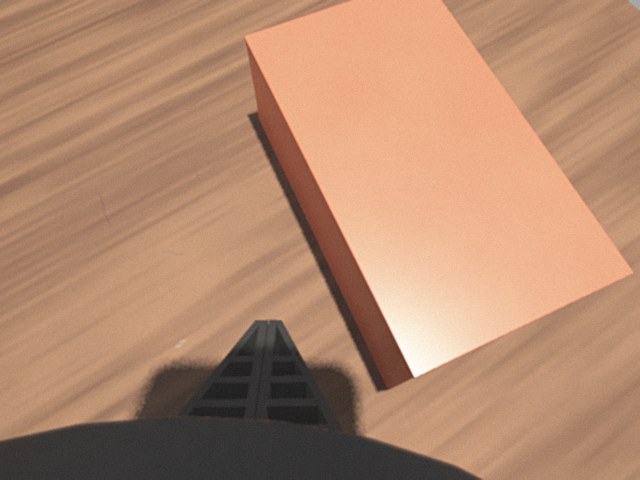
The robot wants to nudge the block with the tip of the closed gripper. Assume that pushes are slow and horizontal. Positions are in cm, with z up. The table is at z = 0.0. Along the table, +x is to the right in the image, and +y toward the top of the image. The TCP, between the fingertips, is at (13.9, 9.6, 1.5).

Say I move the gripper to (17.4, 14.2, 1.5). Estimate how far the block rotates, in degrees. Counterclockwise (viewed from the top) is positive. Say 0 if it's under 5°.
0

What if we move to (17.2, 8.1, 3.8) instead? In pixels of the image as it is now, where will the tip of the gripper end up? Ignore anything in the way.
(441, 395)

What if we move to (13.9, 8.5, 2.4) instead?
(263, 381)
